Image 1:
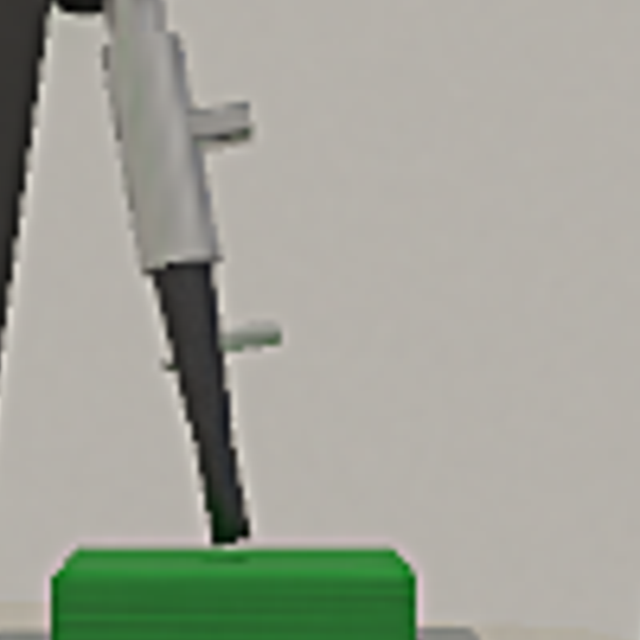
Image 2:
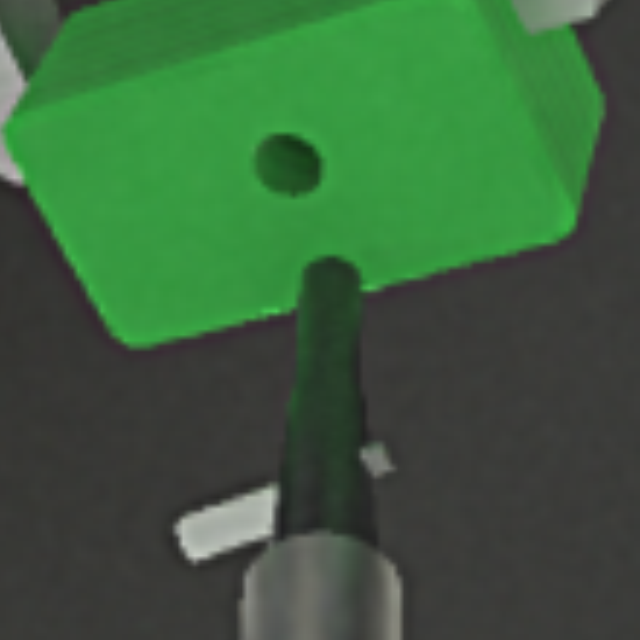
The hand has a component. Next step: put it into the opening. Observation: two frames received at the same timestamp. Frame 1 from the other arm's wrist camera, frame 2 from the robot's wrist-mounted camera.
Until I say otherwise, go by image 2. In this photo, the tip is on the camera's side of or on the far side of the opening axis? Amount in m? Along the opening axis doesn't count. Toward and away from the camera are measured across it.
0.008 m to the far side
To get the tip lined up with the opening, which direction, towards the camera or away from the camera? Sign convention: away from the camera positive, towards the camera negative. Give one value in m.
-0.008
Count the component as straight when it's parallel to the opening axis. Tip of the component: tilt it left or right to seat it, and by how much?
Right by 11.0°
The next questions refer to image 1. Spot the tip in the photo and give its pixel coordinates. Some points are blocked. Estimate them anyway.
[232, 543]
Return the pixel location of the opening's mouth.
[223, 558]
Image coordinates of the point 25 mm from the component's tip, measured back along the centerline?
[193, 328]
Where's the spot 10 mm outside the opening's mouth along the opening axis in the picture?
[222, 465]
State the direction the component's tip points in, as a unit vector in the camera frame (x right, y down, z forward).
[0.18, 0.98, -0.08]
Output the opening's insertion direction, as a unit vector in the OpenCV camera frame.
[0.00, 1.00, 0.01]
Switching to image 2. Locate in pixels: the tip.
[330, 281]
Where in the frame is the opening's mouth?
[287, 165]
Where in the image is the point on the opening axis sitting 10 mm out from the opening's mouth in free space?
[253, 245]
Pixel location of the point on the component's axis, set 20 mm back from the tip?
[325, 462]
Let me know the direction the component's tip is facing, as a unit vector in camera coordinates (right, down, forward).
[0.03, -0.54, 0.84]
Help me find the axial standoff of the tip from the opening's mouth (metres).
0.001
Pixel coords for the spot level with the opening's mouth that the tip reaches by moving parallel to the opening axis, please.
[332, 276]
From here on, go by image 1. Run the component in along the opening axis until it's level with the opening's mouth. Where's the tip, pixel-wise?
[232, 548]
